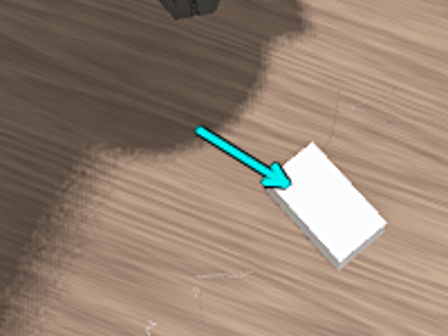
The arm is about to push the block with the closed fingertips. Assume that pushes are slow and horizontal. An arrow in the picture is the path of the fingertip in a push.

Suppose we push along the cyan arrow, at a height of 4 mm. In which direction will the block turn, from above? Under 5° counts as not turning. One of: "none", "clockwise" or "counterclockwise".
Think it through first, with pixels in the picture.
The push goes from (199, 130) to (285, 183).
In the picture, it goes mostly right.
The center of mass is at (325, 206).
The push's line passes through the center of mass.
Pushing right, through the center of mass, slides it with almost no turn.
Answer: none
